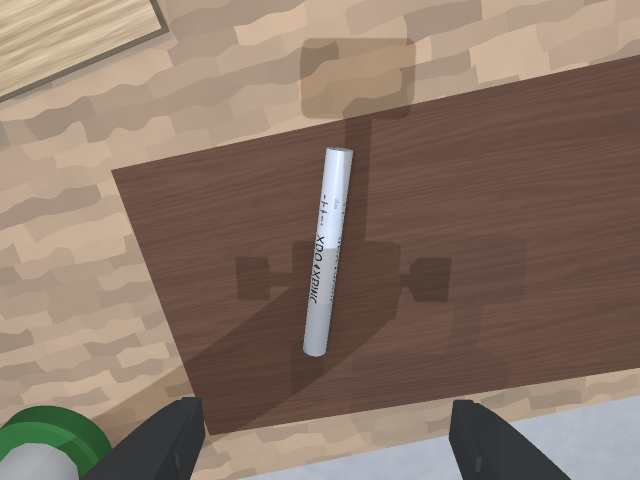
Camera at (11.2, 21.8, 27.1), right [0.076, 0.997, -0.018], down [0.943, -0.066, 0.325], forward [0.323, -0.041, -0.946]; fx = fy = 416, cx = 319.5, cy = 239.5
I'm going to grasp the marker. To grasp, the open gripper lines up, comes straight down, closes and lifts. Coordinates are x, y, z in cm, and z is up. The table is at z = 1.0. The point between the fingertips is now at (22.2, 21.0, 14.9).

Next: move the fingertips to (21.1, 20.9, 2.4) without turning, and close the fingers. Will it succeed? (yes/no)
no

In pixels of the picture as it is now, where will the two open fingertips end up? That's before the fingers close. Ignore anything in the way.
(253, 260) and (392, 261)
